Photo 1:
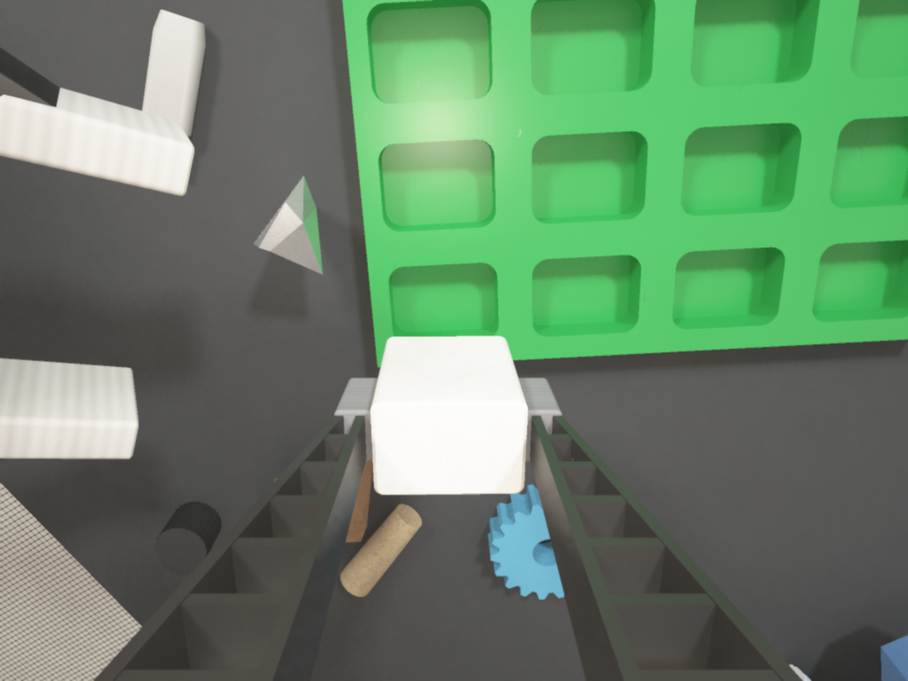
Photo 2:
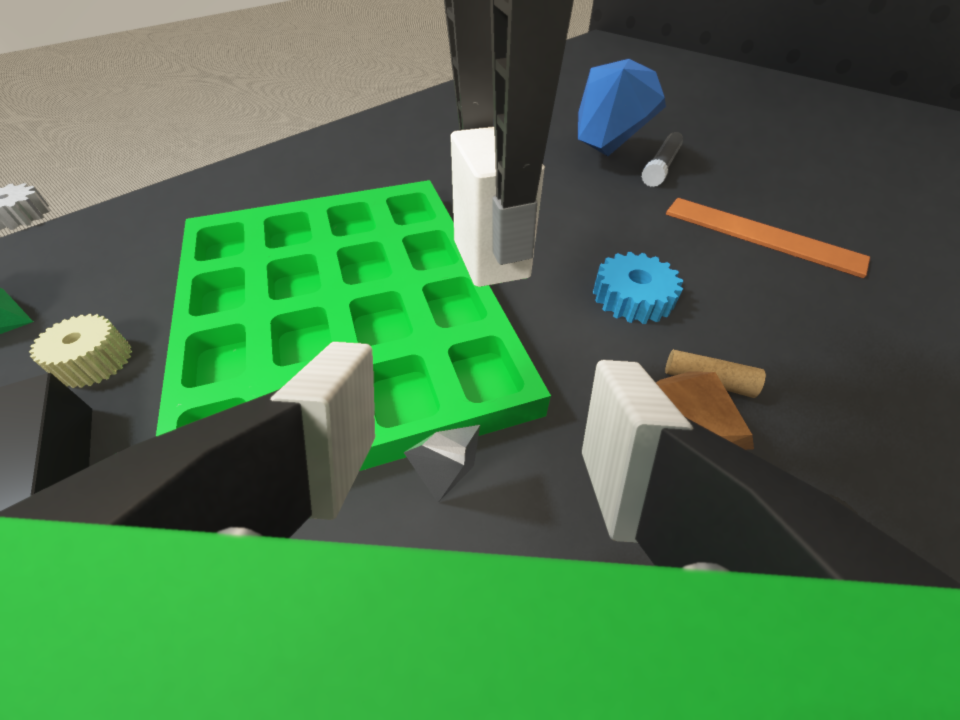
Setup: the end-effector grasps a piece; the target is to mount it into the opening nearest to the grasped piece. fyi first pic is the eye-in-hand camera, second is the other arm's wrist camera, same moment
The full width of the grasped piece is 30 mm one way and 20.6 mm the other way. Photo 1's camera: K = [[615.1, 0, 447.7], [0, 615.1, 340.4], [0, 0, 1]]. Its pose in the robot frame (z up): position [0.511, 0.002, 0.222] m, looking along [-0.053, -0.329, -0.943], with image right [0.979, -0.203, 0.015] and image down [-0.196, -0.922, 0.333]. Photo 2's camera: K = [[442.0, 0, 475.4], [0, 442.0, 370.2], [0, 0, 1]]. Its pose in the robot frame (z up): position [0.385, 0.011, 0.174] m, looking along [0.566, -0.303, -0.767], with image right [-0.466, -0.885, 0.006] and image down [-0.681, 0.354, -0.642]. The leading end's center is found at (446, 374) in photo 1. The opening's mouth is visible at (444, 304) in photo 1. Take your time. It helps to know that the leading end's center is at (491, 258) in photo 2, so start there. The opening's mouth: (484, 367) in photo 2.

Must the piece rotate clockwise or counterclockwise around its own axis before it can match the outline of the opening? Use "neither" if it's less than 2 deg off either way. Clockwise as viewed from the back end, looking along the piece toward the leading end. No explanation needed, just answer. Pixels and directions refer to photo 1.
Counterclockwise
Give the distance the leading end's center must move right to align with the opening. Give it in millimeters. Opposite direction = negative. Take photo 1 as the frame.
0.0
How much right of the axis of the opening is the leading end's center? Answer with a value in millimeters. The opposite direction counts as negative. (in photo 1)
0.0
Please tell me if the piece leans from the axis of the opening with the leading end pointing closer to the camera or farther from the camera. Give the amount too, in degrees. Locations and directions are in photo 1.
0 deg
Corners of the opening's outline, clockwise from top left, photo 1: (387, 267), (497, 261), (499, 339), (393, 344)
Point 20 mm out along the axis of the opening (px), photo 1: (444, 321)
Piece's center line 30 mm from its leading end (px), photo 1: (448, 429)
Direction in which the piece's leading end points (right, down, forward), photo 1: [-0.02, -0.33, 0.94]
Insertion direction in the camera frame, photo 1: [-0.02, -0.33, 0.94]
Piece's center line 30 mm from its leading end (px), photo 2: (494, 177)
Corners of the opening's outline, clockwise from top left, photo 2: (444, 346), (498, 333), (528, 389), (469, 405)
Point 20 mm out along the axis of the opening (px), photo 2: (485, 337)
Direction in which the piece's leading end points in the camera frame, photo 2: [-0.01, 0.64, 0.77]
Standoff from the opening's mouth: 60.7 mm
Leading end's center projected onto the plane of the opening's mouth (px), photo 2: (487, 366)
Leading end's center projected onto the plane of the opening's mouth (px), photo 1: (444, 307)
